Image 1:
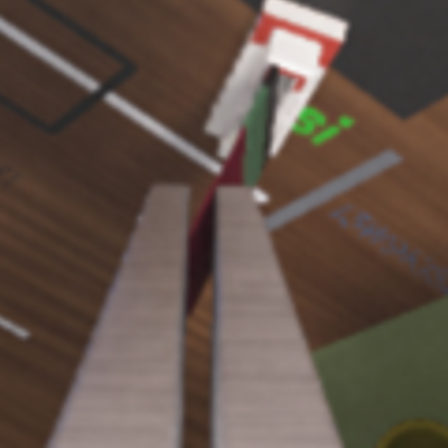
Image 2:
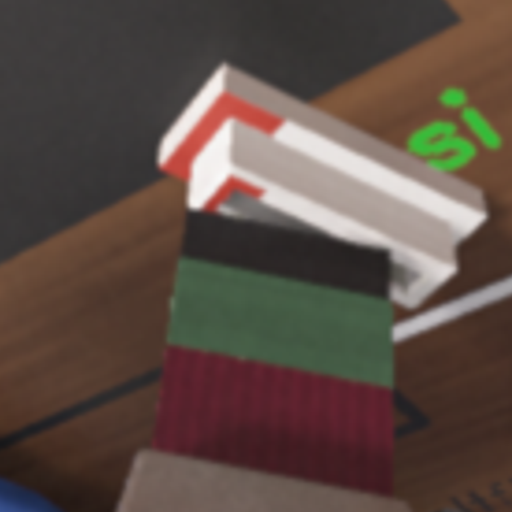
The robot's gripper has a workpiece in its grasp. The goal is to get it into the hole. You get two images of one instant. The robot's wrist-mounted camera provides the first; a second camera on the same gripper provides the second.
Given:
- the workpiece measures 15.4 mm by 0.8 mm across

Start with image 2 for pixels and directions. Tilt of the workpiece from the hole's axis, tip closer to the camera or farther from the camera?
Closer
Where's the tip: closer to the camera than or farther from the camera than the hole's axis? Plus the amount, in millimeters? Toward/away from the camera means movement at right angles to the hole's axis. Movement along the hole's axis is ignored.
Closer, 2.0 mm
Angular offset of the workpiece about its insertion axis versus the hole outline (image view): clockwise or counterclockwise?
counterclockwise
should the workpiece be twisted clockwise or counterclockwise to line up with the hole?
clockwise
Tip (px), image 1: (273, 107)
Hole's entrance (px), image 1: (262, 118)
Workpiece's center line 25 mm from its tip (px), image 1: (189, 276)
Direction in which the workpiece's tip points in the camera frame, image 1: [0.38, -0.67, 0.64]
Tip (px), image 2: (289, 231)
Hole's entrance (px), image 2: (324, 243)
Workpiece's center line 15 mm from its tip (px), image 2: (275, 445)
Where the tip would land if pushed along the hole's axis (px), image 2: (289, 224)
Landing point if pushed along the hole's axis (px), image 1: (274, 103)
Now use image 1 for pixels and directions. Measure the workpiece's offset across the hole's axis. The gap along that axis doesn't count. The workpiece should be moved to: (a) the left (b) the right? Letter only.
a
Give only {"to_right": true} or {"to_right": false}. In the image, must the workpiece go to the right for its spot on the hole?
{"to_right": false}
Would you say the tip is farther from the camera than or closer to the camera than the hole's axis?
Closer
